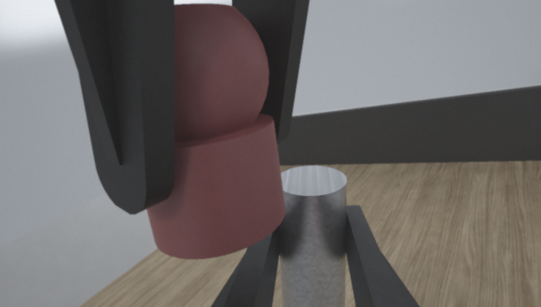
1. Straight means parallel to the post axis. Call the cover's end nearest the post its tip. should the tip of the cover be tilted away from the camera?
yes

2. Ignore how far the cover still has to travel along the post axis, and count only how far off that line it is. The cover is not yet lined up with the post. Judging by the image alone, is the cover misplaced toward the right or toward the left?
Toward the left

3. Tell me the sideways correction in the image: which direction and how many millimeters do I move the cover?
Right, 20 mm

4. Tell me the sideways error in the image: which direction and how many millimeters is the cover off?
Left, 20 mm

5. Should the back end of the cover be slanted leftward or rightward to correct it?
It should be slanted rightward.

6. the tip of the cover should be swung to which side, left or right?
left

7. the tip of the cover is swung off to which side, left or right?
right

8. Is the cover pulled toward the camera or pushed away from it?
pulled

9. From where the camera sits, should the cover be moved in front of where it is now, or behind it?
behind
